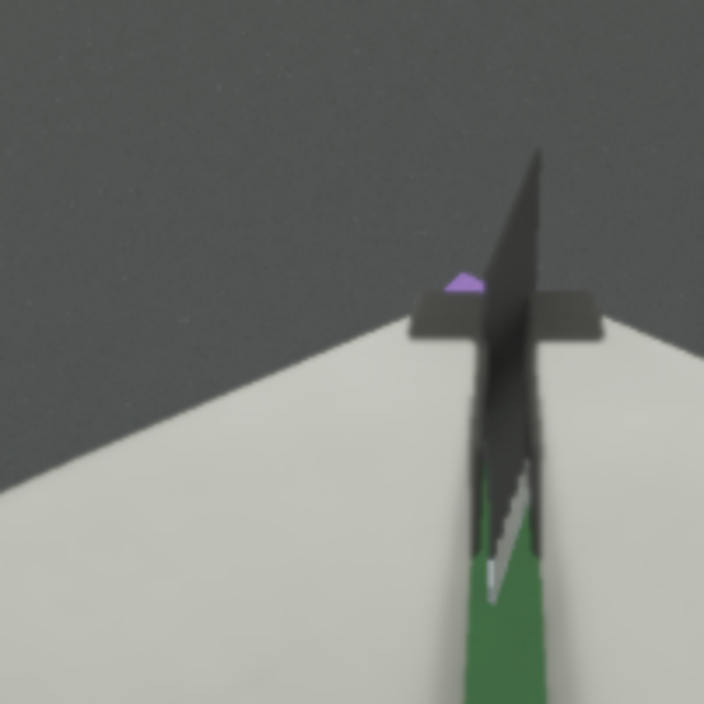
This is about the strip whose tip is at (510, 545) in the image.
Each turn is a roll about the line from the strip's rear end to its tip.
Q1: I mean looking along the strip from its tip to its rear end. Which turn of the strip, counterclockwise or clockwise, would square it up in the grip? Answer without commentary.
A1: clockwise
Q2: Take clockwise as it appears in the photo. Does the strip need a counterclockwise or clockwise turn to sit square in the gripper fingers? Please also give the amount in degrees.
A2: 16° counterclockwise
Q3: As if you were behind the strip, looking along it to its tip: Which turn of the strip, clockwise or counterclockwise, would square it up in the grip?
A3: counterclockwise
